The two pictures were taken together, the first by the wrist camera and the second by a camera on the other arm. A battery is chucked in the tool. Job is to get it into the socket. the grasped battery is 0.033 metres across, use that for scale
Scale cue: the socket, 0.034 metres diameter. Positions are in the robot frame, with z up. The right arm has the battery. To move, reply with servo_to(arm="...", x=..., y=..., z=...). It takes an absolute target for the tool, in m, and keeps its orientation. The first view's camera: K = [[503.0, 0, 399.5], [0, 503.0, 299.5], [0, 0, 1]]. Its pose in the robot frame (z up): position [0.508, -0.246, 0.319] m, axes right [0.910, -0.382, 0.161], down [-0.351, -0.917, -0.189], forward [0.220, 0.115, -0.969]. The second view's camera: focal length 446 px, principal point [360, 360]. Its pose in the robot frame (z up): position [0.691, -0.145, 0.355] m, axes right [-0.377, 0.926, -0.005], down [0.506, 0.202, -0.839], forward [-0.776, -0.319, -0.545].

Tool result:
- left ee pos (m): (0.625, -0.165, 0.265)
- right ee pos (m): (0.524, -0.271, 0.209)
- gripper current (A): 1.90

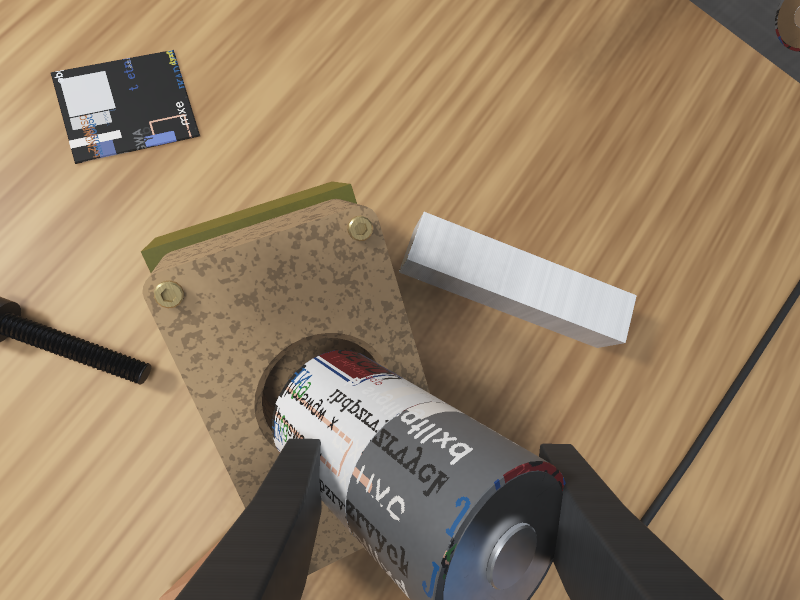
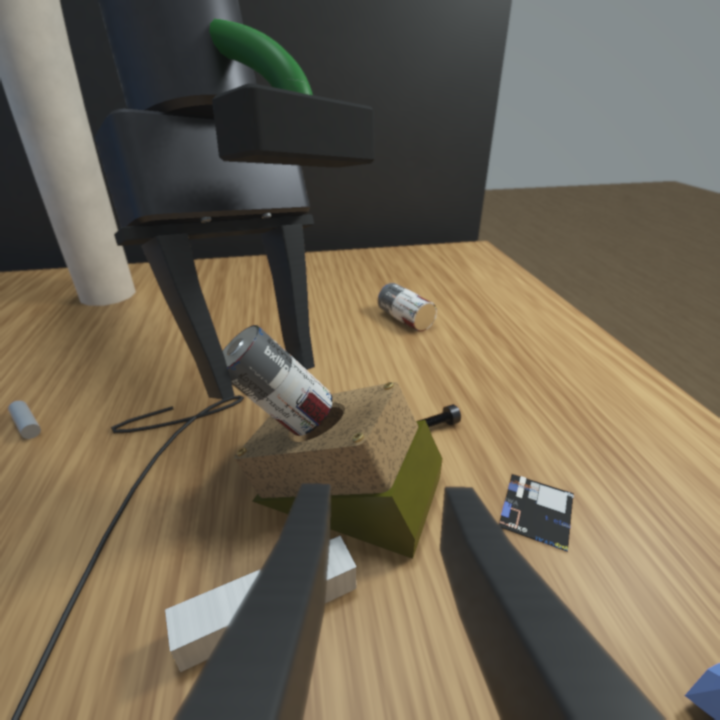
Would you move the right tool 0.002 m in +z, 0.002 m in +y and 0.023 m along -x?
servo_to(arm="right", x=0.501, y=-0.269, z=0.211)
